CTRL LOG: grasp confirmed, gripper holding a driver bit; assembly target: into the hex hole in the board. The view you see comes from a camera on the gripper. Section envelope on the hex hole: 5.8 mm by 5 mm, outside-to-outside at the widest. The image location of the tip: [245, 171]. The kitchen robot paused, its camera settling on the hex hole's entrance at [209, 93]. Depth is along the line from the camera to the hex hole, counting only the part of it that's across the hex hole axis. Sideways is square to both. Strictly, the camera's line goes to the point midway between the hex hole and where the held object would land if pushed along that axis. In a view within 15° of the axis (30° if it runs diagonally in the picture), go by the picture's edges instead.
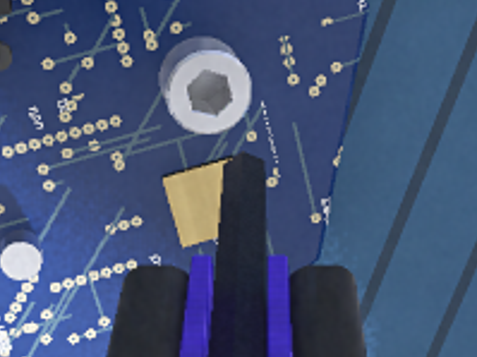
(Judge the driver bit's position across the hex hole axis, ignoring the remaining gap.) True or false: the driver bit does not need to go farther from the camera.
True
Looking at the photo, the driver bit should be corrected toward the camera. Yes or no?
Yes
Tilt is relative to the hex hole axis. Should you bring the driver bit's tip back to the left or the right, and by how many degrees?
The left, 11.4°
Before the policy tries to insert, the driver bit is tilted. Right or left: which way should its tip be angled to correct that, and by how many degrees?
Left, 11.4 degrees
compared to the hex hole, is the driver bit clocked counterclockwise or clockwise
clockwise
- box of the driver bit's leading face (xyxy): [223, 151, 266, 191]
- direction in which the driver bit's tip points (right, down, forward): [0.00, -0.46, 0.89]
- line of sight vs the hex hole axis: 18.2°
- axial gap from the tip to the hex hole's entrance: 16.1 mm
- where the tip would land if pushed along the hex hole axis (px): [221, 127]
